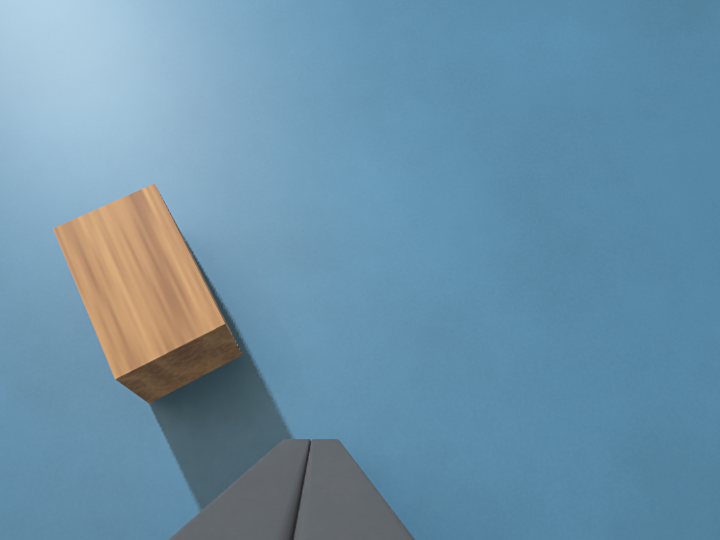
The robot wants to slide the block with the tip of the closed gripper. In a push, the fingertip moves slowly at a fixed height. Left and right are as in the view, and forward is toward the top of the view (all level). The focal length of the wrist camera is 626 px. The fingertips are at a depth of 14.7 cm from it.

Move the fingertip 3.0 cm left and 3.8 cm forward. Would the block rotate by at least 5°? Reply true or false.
true

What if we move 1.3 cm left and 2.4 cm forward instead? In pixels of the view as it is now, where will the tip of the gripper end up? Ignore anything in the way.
(264, 346)

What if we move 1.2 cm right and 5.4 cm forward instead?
(360, 241)

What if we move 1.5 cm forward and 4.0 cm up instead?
(300, 330)

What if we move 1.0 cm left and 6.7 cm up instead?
(211, 372)
